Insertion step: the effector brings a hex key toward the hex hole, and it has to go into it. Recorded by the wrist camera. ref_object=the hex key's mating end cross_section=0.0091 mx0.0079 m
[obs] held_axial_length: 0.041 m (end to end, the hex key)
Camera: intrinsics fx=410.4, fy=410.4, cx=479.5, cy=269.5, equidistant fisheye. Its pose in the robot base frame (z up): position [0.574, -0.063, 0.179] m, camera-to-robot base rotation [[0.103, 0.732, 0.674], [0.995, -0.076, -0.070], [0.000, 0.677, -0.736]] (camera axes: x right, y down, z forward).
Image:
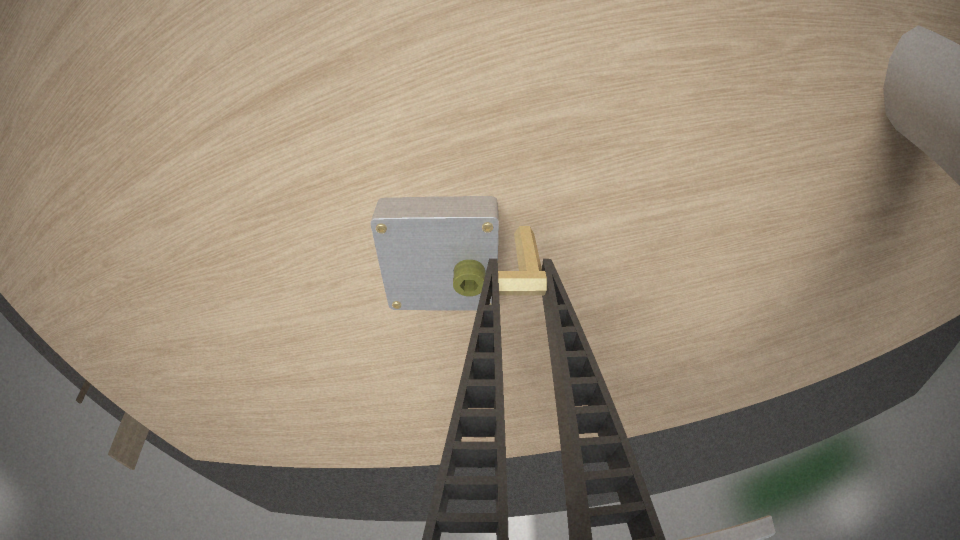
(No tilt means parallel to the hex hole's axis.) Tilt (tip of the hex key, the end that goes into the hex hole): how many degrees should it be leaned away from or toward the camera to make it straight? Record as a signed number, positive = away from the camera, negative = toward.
-7°
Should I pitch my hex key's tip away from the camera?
No.
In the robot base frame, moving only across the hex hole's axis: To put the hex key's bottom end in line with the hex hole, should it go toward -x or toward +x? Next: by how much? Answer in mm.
+x, 34 mm
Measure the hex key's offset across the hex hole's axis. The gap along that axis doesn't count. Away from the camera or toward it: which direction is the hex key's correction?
Away from the camera.
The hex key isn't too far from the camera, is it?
No, it isn't.
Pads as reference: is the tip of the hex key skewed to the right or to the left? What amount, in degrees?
0°
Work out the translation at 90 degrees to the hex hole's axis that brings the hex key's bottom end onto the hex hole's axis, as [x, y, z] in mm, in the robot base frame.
[34.4, -28.9, 0.0]
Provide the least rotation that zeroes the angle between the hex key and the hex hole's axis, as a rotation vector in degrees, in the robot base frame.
[1, 7, 0]
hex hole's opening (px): (469, 285)
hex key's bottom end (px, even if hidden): (524, 233)
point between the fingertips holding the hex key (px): (519, 270)
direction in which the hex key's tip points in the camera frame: [0.00, -0.58, 0.82]
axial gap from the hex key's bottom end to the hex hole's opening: 4 mm
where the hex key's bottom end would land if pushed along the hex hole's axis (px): (523, 227)
